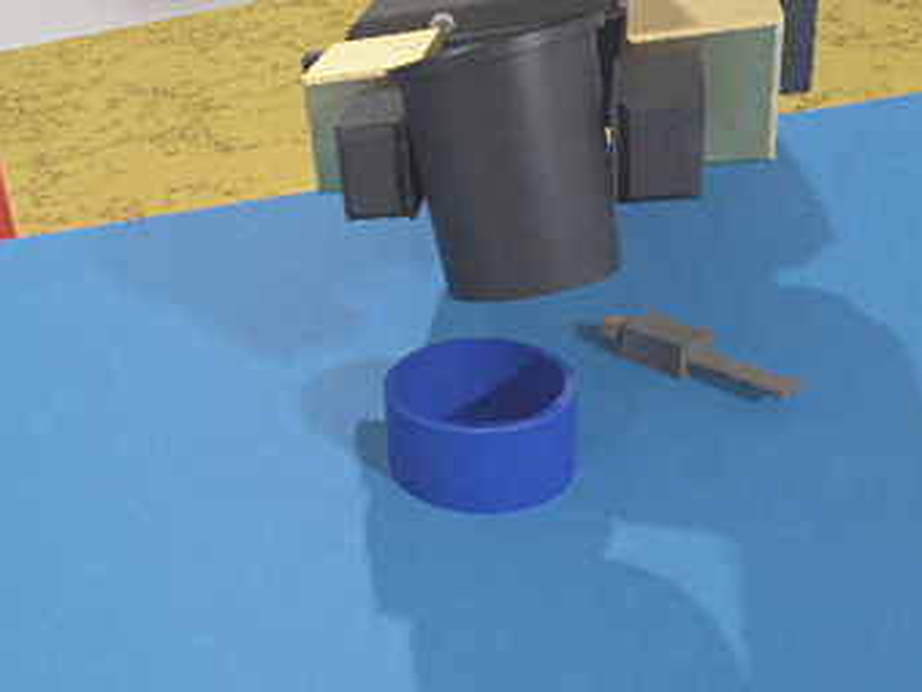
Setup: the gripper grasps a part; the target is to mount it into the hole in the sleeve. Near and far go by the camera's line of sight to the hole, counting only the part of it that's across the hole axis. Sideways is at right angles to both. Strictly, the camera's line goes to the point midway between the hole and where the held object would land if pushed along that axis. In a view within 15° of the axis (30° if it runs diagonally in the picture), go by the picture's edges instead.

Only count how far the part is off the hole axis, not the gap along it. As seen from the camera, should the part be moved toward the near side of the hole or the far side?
far

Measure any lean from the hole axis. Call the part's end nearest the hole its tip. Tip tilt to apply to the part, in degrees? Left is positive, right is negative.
+9°

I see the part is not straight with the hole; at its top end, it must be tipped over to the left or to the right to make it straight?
It must be tipped to the right.

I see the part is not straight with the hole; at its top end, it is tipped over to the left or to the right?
It is tipped to the left.

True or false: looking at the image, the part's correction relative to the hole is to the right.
False

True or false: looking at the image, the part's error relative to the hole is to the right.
True

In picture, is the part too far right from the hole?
Yes

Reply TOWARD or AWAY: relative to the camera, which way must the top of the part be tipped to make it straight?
TOWARD

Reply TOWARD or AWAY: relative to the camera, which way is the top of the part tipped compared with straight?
AWAY

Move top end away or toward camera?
toward
